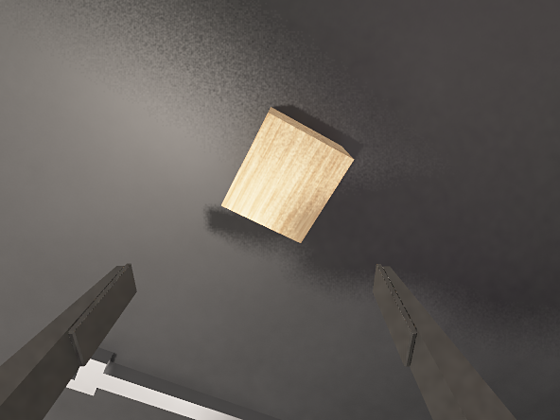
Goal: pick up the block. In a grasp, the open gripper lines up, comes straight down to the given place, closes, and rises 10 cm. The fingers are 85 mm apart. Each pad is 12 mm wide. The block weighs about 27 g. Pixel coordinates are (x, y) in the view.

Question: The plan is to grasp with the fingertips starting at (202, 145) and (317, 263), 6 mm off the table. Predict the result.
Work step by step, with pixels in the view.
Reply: Way in: clear.
The fingers overlap it by 21 mm from their tips.
They meet a corner or a slope.
That's too steep for friction to hold.
Answer: It slips out as the fingers close.
